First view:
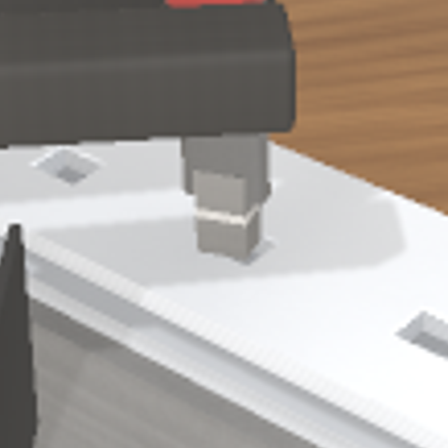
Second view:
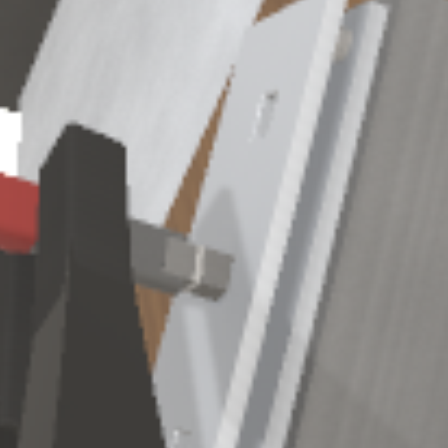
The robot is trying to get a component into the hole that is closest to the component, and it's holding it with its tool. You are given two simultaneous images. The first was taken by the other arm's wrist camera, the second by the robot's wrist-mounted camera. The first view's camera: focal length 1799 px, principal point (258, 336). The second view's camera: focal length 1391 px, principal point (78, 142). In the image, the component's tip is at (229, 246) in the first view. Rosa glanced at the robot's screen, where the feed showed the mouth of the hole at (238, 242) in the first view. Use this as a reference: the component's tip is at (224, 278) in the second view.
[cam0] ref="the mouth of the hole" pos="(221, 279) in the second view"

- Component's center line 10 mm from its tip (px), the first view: (225, 157)
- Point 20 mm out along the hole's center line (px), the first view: (227, 65)
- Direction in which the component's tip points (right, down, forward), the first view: [0.03, 0.81, 0.58]
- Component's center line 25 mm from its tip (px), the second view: (48, 224)
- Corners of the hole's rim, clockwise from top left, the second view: (220, 259), (234, 256), (223, 300), (209, 301)
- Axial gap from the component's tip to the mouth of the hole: 0.02 cm
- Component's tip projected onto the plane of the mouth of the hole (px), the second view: (226, 279)
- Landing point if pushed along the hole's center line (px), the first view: (229, 248)

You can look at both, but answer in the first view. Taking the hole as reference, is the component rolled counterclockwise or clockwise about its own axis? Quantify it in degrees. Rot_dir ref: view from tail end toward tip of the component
Unclear from this view: probably between 4° clockwise and 28° counterclockwise. I'd look again from closer, or from another side.

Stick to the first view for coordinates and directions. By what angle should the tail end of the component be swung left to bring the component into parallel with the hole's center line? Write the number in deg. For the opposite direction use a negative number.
+1

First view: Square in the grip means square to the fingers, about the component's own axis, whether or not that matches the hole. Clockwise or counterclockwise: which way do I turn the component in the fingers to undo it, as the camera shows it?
counterclockwise

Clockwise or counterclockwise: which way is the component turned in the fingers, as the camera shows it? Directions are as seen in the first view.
clockwise

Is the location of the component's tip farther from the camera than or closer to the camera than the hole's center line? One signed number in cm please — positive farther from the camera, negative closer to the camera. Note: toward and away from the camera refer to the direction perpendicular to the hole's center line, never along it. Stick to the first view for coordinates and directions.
-0.10

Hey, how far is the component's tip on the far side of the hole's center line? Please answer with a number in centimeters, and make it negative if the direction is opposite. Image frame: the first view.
-0.10

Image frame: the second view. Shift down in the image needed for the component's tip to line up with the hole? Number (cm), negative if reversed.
+0.02

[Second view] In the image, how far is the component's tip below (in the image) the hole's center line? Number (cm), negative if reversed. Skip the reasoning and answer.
-0.02
